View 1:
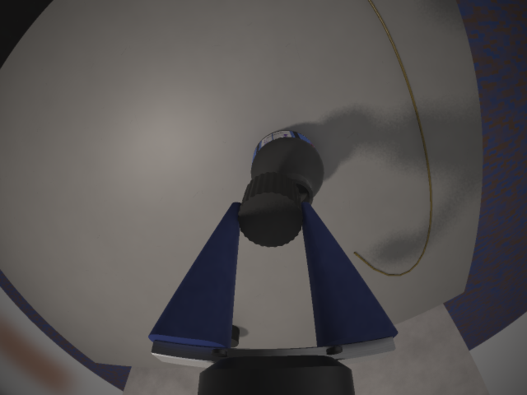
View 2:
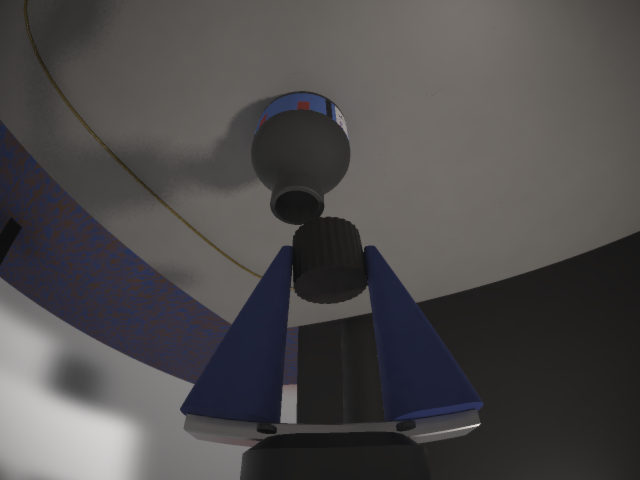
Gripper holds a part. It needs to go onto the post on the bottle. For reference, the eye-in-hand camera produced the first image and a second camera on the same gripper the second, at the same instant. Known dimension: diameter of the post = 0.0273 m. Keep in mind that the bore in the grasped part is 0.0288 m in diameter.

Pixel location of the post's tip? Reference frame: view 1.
[293, 198]

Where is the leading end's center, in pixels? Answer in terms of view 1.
[272, 197]

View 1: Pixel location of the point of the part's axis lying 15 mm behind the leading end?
[271, 210]

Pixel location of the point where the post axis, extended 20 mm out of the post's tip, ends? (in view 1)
[296, 214]

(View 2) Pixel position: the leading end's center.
[326, 240]

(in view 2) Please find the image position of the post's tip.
[297, 207]

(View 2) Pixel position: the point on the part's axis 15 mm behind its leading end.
[329, 265]

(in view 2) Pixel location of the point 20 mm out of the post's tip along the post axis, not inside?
[295, 237]

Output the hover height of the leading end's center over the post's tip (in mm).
14.6 mm

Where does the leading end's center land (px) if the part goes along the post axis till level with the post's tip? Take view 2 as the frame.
[325, 218]

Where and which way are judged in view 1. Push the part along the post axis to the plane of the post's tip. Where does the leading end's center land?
[271, 187]

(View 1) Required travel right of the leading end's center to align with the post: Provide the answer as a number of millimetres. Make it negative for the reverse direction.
12.9

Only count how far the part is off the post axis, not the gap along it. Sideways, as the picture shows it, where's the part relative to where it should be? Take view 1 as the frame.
Too far left

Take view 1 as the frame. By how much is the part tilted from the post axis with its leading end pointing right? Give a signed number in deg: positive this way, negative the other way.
3.4

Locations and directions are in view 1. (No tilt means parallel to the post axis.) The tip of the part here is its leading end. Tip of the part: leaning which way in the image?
Right

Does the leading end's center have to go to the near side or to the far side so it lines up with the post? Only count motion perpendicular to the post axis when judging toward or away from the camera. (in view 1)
far side

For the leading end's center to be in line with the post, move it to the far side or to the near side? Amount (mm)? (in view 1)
far side, 10.4 mm
